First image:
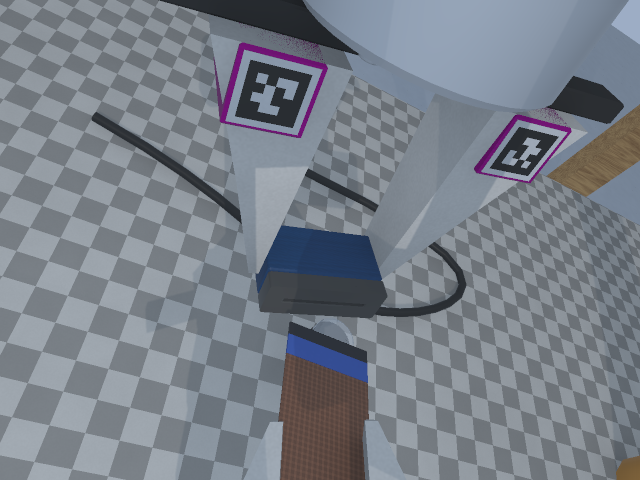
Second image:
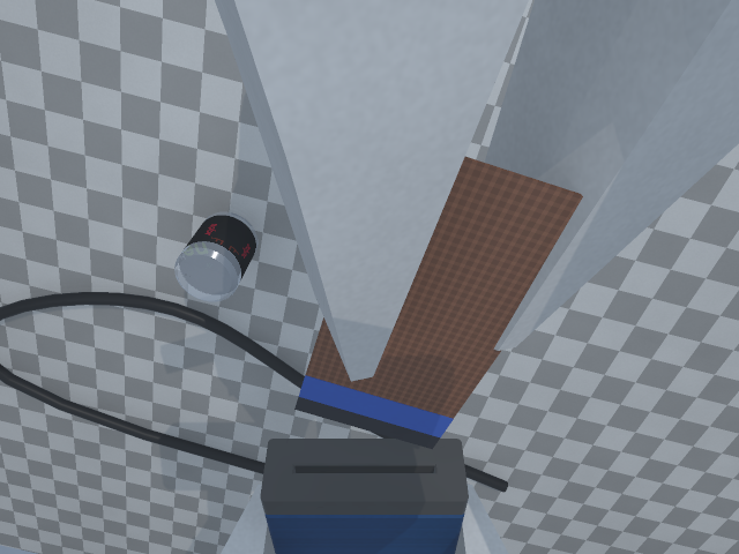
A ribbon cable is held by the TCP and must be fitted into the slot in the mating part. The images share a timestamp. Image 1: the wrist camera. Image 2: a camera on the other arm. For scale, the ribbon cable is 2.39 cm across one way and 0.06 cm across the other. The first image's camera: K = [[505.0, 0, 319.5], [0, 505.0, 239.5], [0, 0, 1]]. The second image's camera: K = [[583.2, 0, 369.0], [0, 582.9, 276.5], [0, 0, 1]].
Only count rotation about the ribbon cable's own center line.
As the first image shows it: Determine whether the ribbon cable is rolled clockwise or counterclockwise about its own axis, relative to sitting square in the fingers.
Clockwise
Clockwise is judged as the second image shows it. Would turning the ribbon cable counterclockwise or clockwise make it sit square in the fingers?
Counterclockwise
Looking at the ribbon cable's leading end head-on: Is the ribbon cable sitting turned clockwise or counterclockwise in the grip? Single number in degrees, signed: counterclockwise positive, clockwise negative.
30
